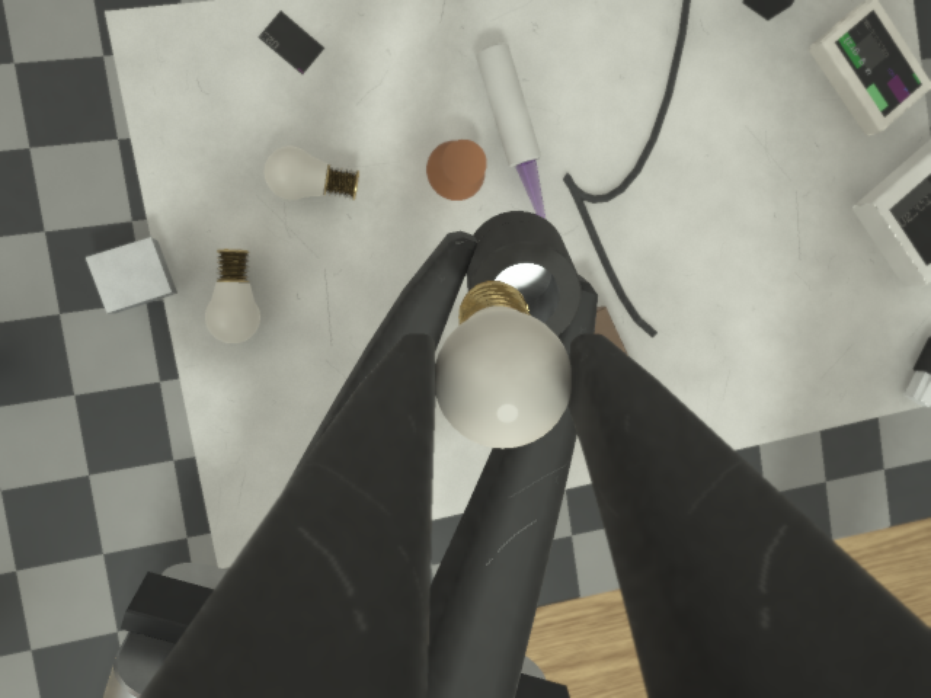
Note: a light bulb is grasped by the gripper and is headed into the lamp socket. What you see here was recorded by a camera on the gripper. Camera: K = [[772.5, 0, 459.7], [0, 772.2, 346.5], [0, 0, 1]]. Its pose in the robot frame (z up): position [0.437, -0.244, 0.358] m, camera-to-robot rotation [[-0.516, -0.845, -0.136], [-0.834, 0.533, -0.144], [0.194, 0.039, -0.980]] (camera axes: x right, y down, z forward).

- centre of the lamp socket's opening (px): (524, 296)
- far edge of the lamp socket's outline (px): (530, 327)
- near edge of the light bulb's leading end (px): (487, 280)
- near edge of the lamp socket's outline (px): (518, 264)
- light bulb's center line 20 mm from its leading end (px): (499, 355)
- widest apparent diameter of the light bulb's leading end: 67 px
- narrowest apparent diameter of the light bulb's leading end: 62 px
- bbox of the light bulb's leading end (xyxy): [459, 280, 526, 342]
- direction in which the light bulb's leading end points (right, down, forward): [-0.02, -0.43, 0.90]
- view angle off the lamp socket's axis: 22 deg
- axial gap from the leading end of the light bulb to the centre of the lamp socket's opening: 11 mm
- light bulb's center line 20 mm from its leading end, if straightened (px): (499, 355)
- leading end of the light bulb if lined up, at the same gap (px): (529, 316)
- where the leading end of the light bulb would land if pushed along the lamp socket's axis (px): (490, 292)

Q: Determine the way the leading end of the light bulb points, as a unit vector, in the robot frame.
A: [0.25, -0.34, -0.91]

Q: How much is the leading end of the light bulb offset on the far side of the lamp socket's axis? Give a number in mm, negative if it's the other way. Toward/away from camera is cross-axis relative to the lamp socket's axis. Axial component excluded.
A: -2

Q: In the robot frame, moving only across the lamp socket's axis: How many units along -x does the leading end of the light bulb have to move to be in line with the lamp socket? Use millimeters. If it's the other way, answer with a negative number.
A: 5

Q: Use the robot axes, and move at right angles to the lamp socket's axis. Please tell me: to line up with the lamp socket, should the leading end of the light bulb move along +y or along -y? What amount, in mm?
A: 6 mm -y

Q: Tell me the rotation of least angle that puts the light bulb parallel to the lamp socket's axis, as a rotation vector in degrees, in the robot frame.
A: [0, 0, 0]
